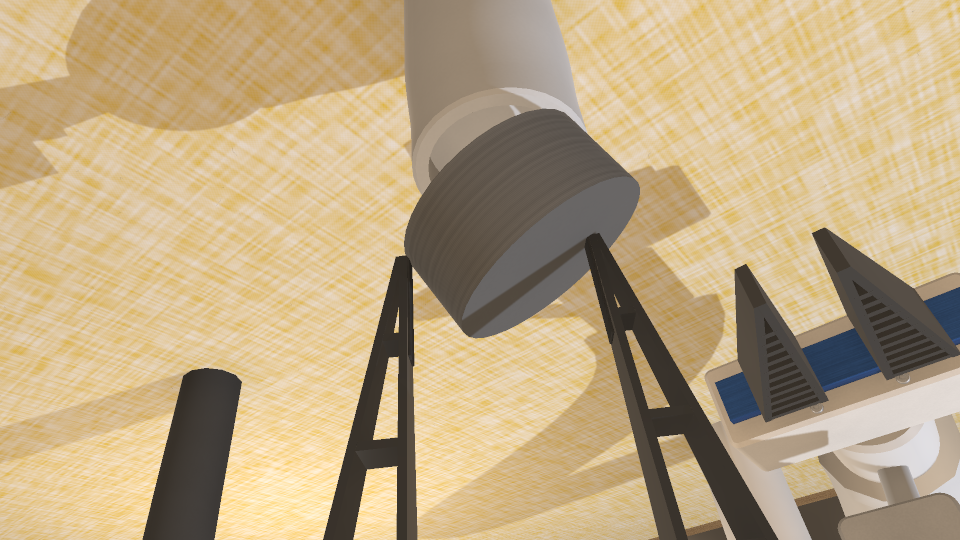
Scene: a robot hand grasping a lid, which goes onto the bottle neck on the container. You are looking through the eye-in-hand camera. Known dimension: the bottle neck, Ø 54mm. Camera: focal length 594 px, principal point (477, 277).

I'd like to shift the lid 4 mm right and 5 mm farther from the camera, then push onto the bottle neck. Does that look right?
Not yet. Swing the lid's rear end 30° left and 16° closer to the camera, pivoting on its leading end. Then make that move, and guide it straight on.

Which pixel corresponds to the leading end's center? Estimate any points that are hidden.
(493, 196)

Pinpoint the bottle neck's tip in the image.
(501, 167)

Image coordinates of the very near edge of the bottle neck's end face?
(491, 95)

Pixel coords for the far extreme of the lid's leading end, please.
(491, 249)

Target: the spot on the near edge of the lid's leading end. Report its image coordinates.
(495, 124)

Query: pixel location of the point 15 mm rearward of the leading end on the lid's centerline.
(526, 234)

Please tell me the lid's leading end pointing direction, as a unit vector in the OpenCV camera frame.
[-0.59, -0.72, 0.37]

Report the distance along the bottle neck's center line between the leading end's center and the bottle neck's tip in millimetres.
17 mm

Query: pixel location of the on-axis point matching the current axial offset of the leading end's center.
(508, 208)

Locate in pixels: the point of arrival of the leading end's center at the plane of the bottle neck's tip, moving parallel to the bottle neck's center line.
(487, 155)
